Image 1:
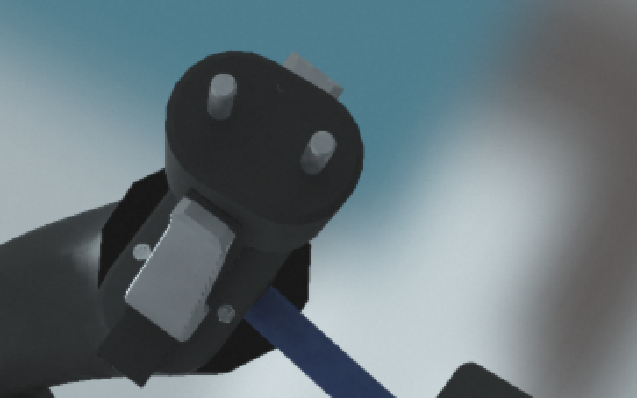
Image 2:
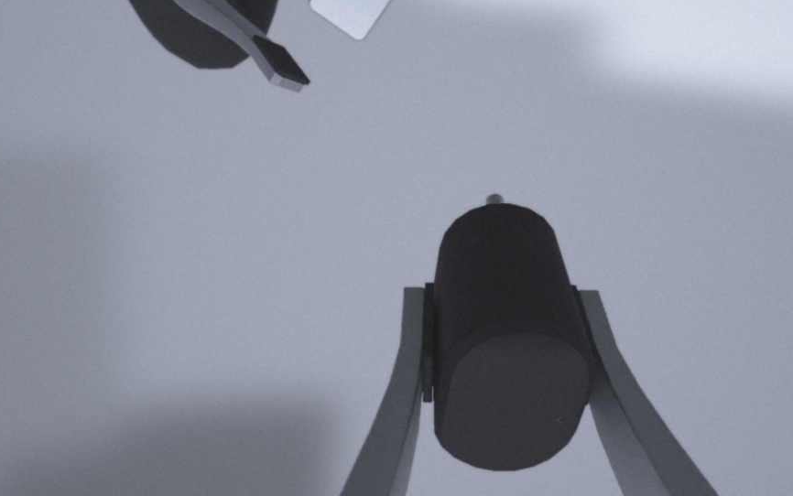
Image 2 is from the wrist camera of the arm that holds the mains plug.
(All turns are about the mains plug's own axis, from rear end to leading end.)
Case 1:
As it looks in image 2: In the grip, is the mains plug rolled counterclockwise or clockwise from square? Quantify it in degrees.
Clockwise, 6 deg
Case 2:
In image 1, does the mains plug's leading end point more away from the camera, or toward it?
Toward
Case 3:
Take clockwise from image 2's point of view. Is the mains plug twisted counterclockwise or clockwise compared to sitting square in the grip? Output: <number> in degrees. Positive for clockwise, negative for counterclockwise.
6
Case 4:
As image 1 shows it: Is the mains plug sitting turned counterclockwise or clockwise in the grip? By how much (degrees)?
Counterclockwise, 6 deg
